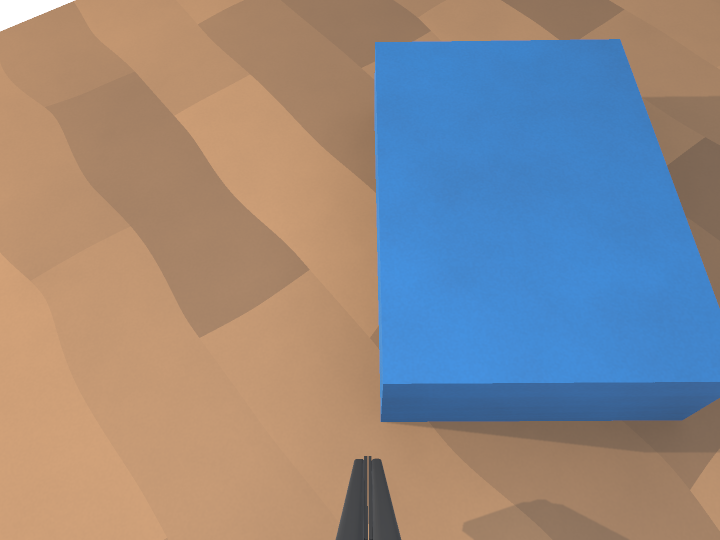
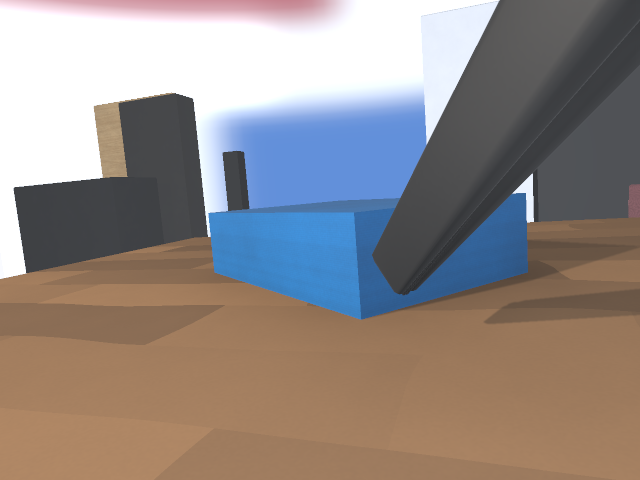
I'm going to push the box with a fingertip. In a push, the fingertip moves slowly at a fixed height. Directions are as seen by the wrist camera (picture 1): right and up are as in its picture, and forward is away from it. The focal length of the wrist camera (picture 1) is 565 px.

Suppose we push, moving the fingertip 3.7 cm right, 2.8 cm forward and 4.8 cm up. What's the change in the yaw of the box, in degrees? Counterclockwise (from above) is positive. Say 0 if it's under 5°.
0

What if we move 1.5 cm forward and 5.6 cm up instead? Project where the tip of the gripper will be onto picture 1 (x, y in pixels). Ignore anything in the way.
[367, 243]
